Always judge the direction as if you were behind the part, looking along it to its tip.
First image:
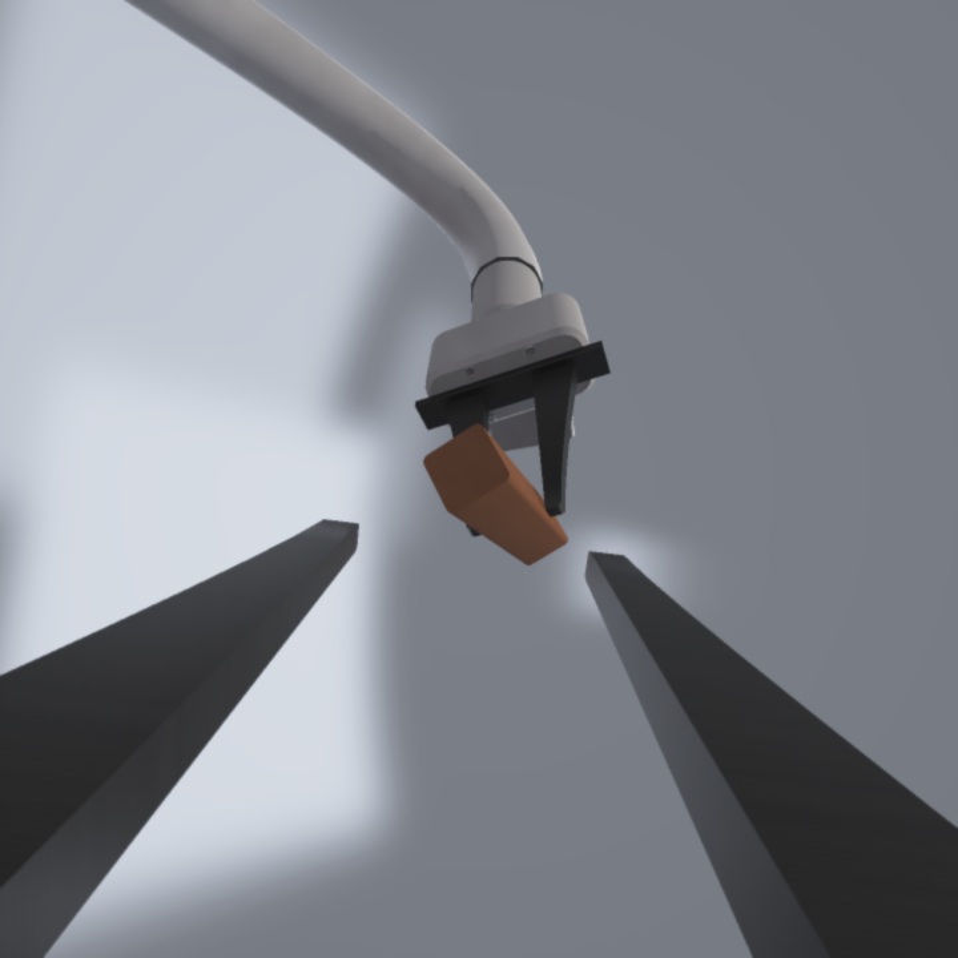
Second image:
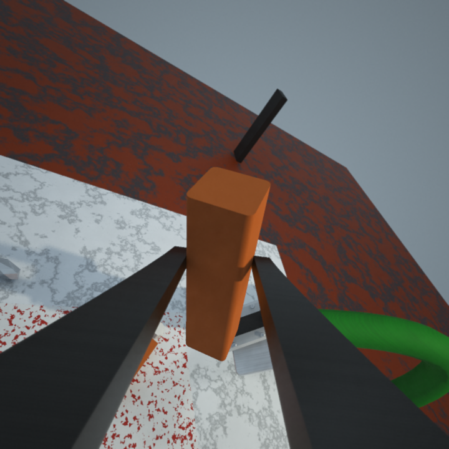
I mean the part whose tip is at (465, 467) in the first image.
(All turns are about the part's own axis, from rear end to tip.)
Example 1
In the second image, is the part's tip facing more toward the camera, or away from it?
Away
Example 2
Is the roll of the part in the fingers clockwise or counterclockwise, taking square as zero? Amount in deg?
Clockwise, 17°
